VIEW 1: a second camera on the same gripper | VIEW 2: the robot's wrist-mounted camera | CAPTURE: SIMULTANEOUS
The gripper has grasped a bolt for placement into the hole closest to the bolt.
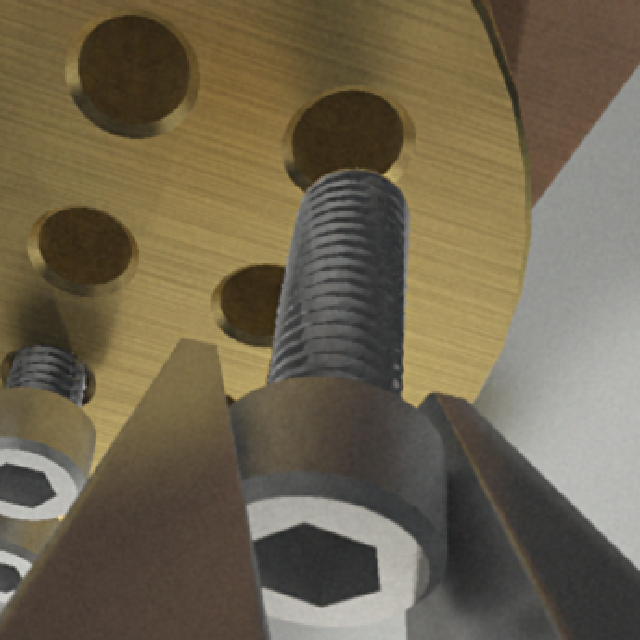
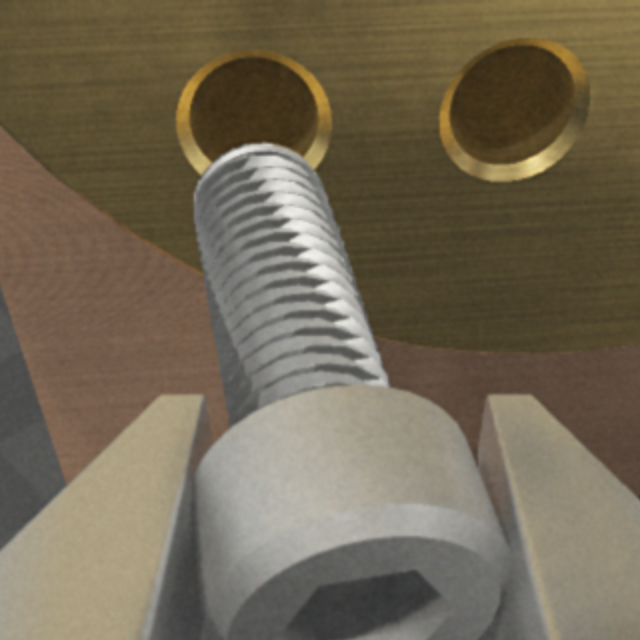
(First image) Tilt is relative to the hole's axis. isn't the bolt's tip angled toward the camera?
no
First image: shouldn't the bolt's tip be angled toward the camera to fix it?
yes
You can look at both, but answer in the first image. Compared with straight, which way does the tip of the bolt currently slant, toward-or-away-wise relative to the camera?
Away from the camera
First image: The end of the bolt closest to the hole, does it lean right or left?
It leans right.
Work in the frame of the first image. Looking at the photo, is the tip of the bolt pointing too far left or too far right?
It's pointing too far right.
